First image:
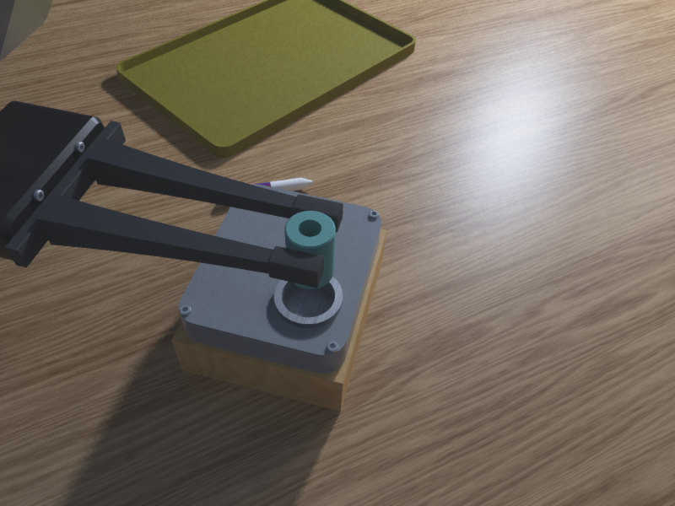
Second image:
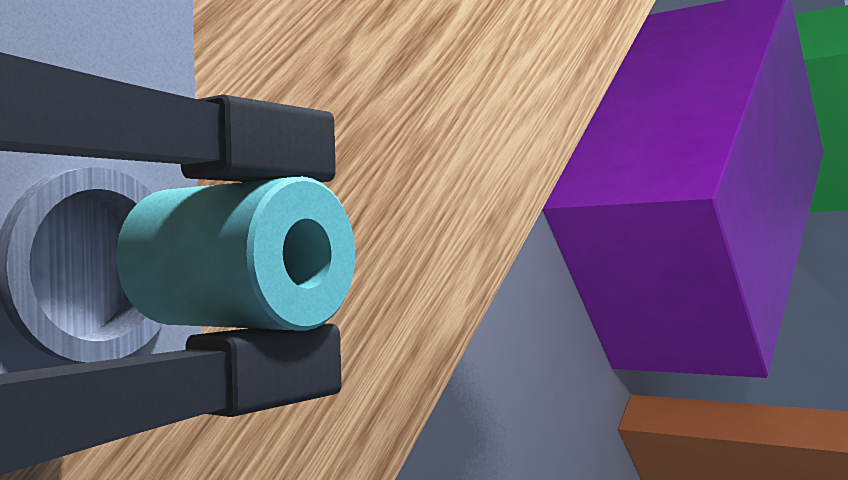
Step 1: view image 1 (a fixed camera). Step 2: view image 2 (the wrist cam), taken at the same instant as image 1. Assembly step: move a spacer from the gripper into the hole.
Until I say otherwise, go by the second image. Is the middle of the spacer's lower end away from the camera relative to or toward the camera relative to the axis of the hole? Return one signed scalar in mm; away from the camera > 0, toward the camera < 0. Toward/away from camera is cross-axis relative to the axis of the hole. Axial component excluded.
+1

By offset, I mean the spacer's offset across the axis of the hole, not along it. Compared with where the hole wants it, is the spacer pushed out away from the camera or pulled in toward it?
Pushed out

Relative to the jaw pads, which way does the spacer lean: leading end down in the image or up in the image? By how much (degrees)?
0.0 degrees

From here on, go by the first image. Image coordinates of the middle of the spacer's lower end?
[310, 270]

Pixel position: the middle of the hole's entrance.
[308, 295]

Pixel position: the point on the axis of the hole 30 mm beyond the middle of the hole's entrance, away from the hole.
[307, 256]

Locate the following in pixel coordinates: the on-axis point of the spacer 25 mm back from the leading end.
[310, 235]

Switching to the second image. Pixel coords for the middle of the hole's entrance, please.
[101, 264]

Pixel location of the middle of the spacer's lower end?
[175, 257]

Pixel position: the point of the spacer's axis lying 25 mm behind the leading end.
[285, 254]

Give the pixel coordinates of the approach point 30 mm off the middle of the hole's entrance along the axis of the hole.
[216, 261]

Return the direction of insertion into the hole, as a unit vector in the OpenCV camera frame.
[-0.81, 0.03, 0.59]

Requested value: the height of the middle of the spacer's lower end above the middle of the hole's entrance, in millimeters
19 mm

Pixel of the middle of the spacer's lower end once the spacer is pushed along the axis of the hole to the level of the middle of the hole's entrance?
[106, 259]

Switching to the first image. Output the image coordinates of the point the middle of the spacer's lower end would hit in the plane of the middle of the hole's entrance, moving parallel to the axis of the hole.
[310, 293]

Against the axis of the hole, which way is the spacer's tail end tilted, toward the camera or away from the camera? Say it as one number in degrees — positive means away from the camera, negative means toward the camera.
-0.1

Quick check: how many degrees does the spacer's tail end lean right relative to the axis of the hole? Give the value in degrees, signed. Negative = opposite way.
-0.1
